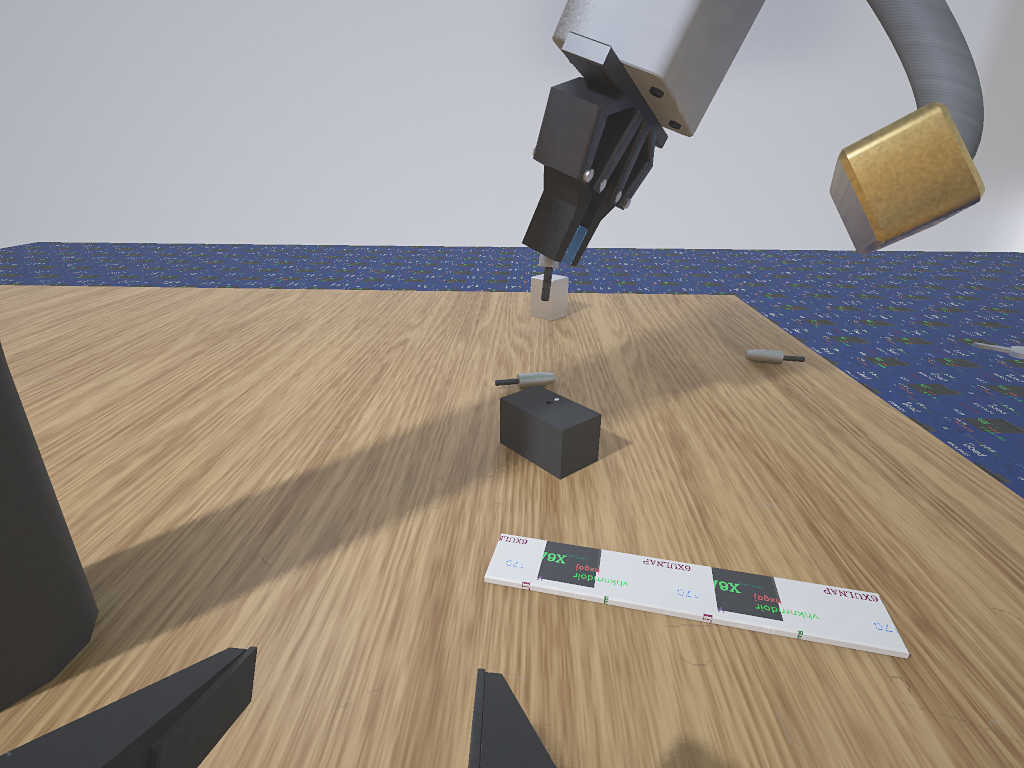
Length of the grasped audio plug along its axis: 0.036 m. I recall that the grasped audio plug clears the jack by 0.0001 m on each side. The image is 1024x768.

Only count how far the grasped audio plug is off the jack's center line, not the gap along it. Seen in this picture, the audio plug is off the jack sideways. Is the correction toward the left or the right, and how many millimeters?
Toward the right, 4 mm

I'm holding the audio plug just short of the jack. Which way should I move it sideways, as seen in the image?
Right.

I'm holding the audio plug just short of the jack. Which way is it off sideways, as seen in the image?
Left.

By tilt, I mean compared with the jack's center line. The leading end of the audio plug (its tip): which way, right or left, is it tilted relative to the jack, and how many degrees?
Left, 6°

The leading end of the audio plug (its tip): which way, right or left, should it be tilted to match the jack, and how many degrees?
Right, 6°

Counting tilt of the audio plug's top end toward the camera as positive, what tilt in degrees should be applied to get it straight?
13°
